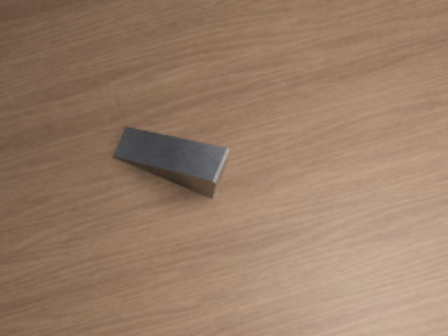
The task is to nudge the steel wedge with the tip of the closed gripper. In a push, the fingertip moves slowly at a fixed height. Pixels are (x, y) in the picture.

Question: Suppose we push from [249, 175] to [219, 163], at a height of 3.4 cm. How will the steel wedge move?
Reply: It slides along with almost no turn.

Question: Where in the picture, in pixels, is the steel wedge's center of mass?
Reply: [183, 163]

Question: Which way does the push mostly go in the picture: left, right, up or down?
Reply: left
